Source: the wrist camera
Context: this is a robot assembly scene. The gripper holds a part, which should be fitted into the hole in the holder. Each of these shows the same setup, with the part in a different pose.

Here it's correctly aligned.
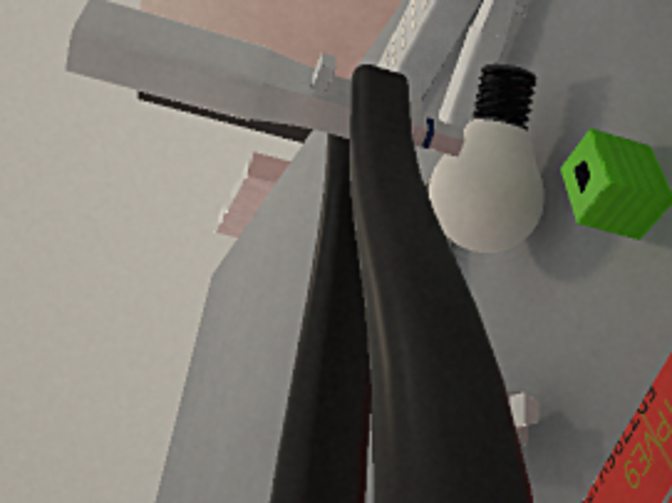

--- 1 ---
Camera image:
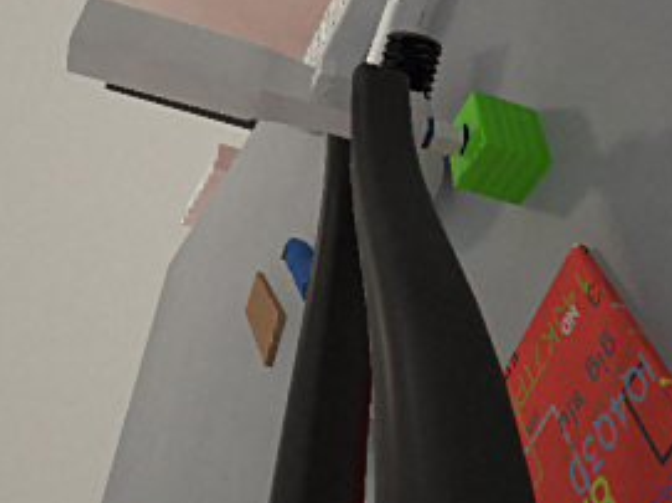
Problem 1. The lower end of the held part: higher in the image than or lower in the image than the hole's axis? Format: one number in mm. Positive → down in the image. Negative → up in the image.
0.7
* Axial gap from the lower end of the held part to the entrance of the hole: 0.9 mm

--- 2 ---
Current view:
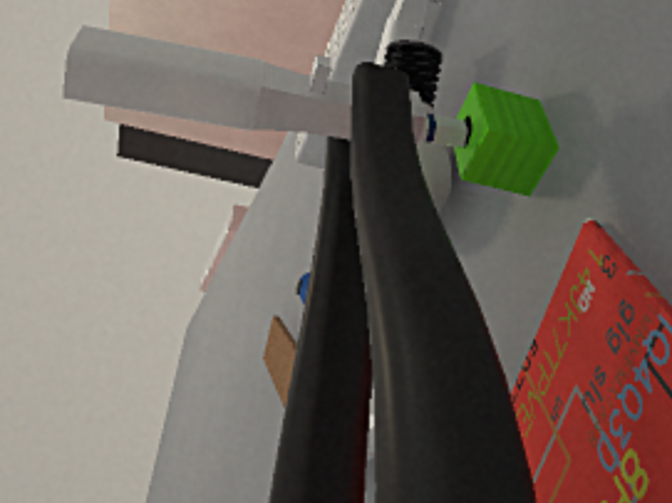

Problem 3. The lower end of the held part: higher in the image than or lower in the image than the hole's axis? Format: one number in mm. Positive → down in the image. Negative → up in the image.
0.8
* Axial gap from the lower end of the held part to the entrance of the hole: 0.3 mm

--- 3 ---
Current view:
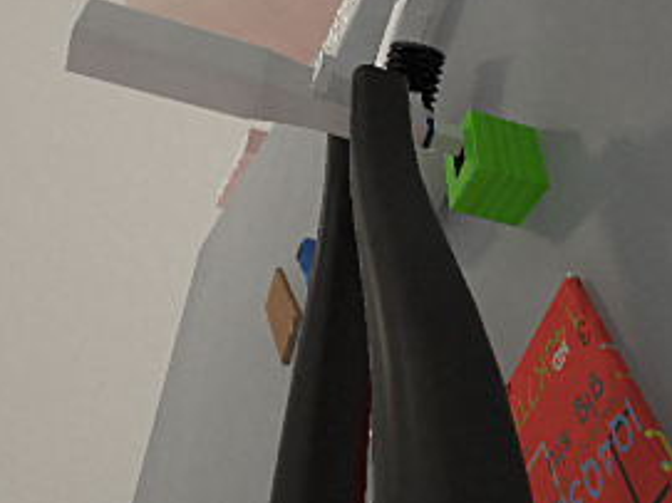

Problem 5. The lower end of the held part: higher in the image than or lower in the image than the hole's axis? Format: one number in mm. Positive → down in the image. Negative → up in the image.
-3.8
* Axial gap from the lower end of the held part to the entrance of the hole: 0.1 mm
